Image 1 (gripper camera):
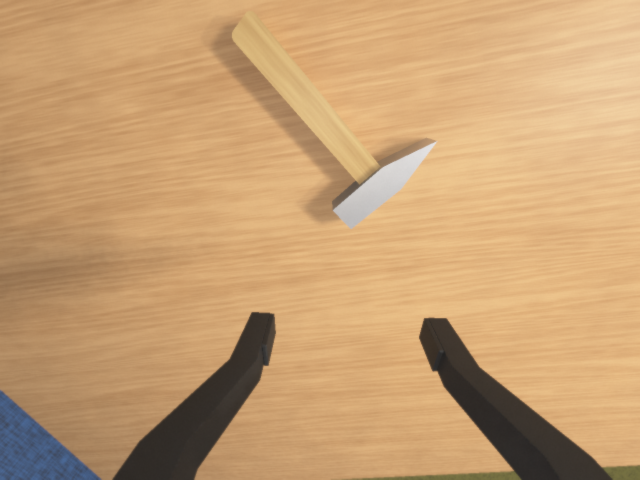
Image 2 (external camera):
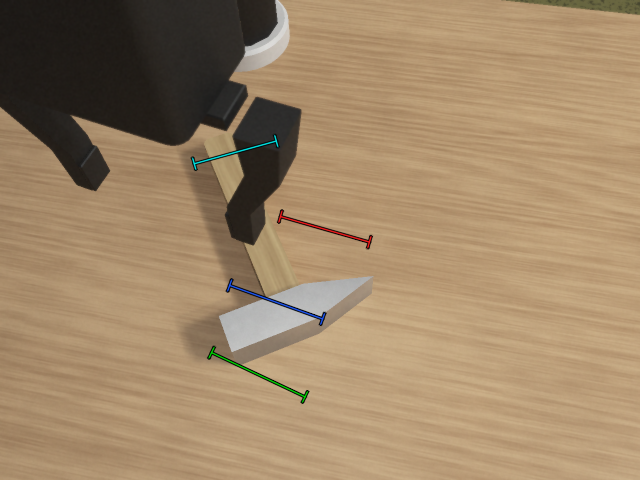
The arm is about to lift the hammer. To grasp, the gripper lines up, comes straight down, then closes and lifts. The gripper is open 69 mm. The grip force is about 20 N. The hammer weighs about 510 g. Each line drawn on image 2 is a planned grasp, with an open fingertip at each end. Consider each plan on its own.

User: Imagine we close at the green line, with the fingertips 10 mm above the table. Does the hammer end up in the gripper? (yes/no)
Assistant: no

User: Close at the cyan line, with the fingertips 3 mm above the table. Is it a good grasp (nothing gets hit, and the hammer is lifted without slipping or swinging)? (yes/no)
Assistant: no
